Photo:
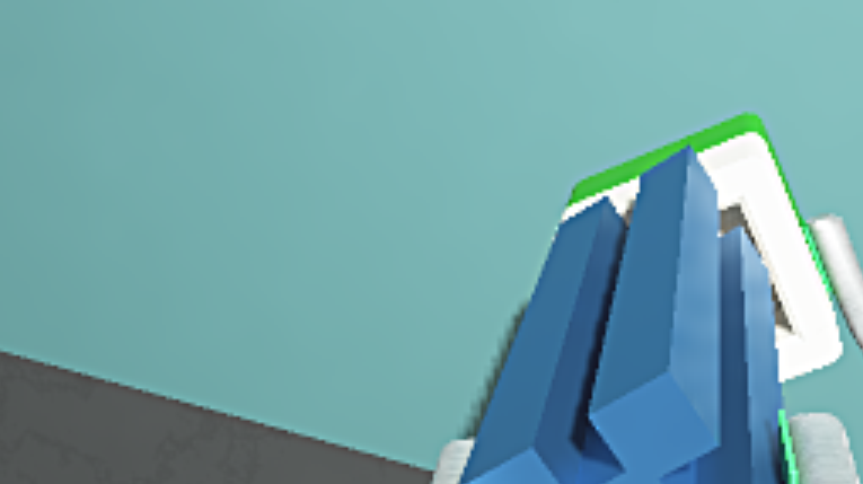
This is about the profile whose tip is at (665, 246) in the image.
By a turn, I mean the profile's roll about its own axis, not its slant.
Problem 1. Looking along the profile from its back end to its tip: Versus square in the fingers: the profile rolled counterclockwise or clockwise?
counterclockwise

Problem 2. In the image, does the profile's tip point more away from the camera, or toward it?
away

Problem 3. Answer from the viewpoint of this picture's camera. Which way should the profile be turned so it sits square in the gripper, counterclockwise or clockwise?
clockwise

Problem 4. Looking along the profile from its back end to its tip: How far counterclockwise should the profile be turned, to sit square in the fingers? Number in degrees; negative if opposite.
-28

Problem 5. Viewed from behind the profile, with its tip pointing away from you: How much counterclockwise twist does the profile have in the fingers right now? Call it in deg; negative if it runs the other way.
+28
